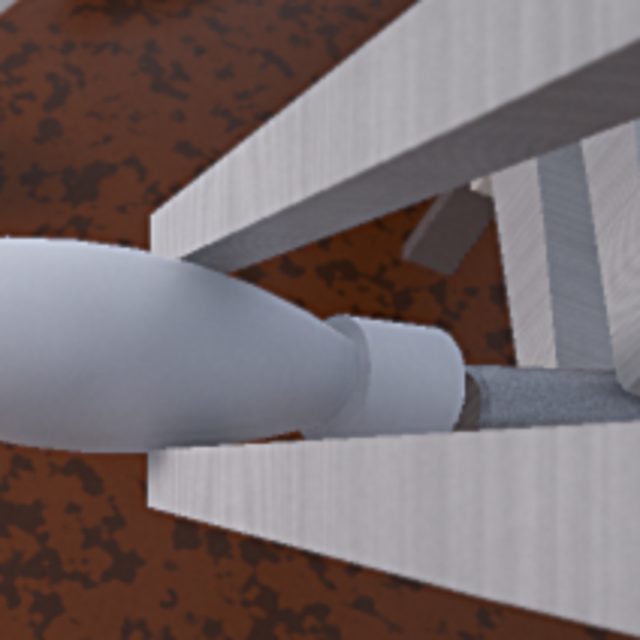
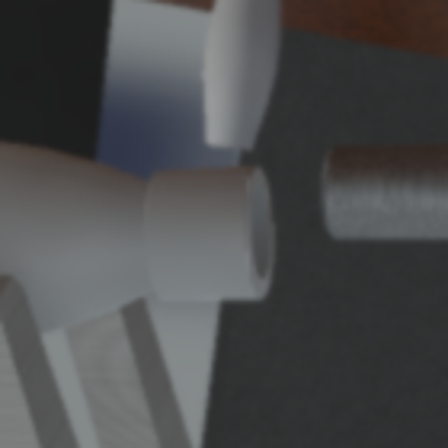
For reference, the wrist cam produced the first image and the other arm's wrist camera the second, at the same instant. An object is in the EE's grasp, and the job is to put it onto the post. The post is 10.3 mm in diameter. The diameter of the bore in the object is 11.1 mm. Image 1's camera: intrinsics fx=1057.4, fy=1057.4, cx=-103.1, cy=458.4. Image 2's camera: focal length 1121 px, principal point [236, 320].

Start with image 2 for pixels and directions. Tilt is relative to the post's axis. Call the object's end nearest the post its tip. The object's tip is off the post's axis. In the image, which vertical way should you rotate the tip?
Down
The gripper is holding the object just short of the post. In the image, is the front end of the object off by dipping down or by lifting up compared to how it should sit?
up
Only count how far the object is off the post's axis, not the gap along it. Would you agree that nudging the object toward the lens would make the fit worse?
No
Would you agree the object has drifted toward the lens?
No
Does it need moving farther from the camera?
No.
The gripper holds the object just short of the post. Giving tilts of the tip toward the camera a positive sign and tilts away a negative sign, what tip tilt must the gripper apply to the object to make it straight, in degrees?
+4°
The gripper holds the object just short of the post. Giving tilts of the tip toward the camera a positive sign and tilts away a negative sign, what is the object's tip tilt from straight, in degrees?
-4°
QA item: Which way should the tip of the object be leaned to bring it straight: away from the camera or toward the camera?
The tip should be leaned 4° toward the camera.
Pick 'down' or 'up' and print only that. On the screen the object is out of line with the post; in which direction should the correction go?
up
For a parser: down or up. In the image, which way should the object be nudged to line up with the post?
up
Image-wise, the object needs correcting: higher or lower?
Higher
